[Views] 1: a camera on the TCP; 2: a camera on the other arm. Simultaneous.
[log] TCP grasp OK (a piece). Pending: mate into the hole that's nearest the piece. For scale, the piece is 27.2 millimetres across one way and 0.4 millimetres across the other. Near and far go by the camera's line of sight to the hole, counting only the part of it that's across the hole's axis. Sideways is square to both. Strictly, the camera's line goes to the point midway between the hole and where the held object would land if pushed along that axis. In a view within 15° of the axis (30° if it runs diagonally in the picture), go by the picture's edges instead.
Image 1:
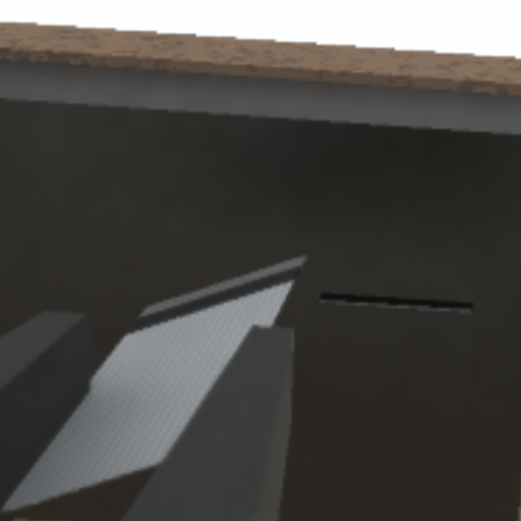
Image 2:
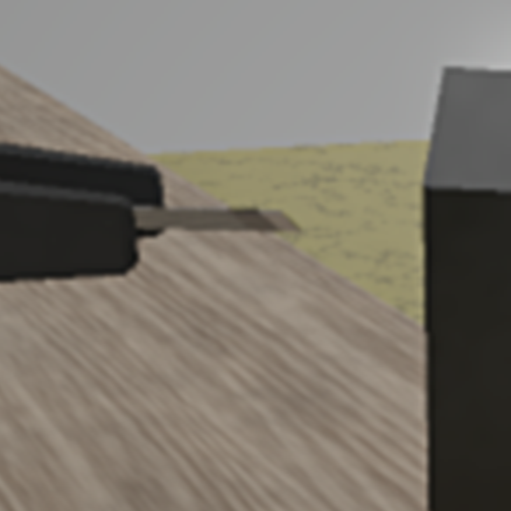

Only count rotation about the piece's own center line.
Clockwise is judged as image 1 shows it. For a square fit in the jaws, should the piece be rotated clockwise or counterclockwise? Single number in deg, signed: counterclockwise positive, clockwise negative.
-23
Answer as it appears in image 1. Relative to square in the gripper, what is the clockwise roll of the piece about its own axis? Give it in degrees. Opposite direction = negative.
-23
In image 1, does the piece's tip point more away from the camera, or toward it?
Away
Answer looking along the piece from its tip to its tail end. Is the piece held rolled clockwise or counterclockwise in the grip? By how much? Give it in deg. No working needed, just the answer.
23 deg clockwise
